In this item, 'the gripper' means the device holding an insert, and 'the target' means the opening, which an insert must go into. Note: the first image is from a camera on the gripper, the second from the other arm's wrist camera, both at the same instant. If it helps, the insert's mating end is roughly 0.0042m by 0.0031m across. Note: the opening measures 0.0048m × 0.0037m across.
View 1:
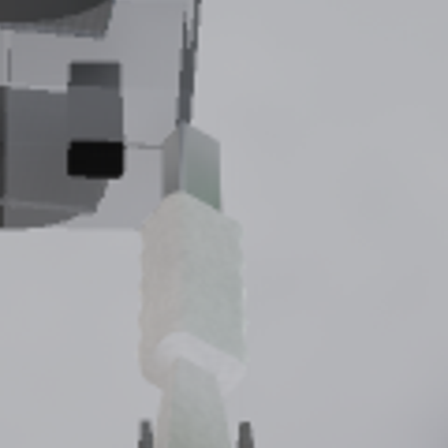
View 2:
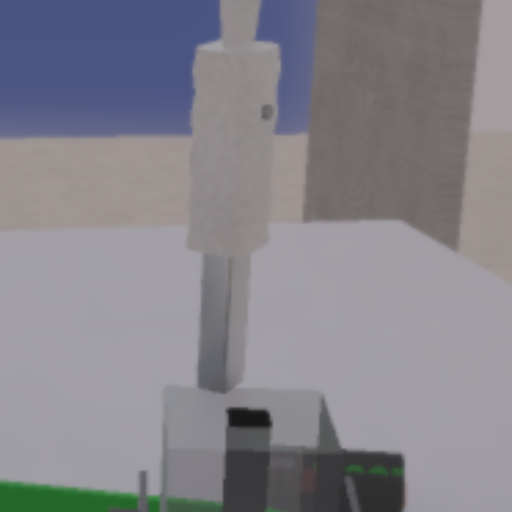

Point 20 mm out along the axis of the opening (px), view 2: [261, 200]
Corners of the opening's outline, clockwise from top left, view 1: [69, 141], [125, 142], [122, 178], [68, 176]
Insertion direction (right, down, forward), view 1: [0.04, -0.58, 0.81]
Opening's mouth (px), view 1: [96, 159]
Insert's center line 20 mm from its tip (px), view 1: [192, 276]
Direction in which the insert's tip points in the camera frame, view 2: [-0.02, 0.94, 0.34]
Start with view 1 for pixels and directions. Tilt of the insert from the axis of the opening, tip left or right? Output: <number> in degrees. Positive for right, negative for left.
+3
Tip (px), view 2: [220, 384]
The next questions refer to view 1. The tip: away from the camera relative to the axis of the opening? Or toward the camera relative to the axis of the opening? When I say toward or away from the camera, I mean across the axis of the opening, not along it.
Toward
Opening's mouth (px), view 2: [249, 417]
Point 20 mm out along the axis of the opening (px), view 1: [99, 294]
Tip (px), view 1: [191, 142]
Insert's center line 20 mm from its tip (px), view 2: [231, 179]
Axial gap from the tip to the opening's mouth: 0.3 mm
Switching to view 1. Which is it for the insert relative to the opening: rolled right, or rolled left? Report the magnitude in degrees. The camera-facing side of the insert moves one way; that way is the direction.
31° right
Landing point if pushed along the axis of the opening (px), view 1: [191, 141]
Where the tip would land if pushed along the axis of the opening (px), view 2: [220, 386]
